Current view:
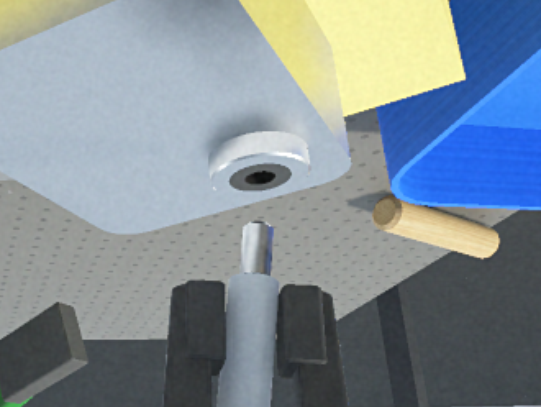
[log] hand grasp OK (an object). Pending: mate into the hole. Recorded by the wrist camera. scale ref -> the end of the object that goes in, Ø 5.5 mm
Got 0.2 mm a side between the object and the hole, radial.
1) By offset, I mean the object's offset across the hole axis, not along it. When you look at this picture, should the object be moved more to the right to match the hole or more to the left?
right
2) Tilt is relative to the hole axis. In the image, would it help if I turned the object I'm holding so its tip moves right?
No
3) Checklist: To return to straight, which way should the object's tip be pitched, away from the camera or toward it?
The tip should be pitched 4.6° toward the camera.
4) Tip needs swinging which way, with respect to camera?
Toward the camera.
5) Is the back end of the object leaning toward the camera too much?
Yes
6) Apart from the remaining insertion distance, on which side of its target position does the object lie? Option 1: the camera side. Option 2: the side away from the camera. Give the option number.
1
